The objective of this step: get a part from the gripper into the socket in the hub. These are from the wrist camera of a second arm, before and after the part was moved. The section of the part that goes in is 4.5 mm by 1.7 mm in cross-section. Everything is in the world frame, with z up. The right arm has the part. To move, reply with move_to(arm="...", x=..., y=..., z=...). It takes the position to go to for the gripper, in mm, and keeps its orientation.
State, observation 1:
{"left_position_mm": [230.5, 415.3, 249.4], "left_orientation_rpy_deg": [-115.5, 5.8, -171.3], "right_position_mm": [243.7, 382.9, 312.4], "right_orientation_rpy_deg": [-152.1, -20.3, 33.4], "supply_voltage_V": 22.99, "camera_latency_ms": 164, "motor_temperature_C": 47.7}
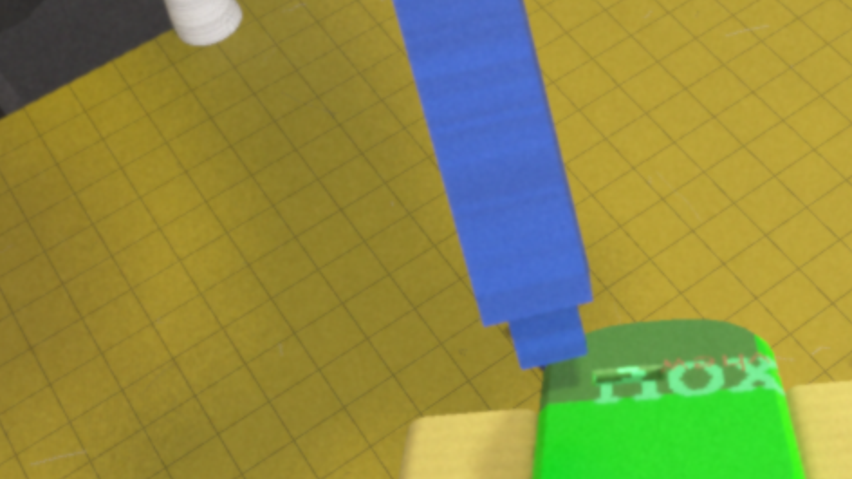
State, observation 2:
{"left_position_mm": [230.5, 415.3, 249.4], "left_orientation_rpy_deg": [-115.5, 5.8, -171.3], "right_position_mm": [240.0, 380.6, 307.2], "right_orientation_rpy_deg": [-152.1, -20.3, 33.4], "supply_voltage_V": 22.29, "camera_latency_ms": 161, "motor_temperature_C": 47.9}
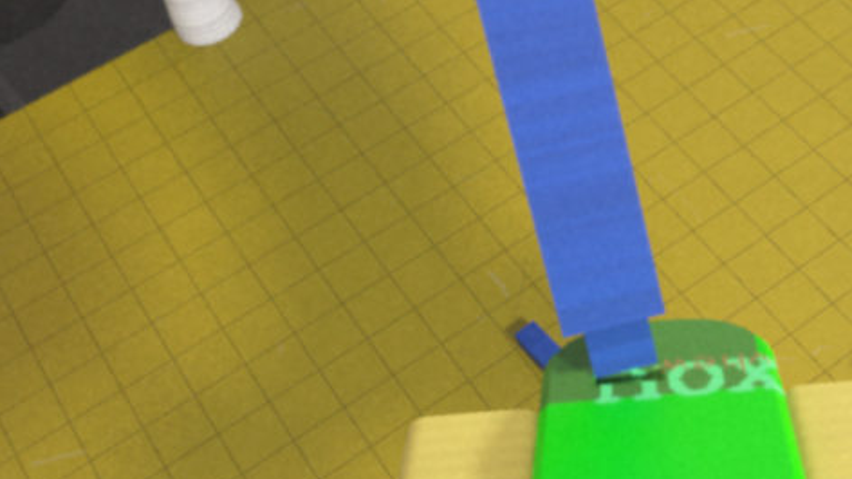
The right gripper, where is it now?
[240.0, 380.6, 307.2]

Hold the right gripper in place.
move_to(arm="right", x=240.0, y=380.6, z=307.2)
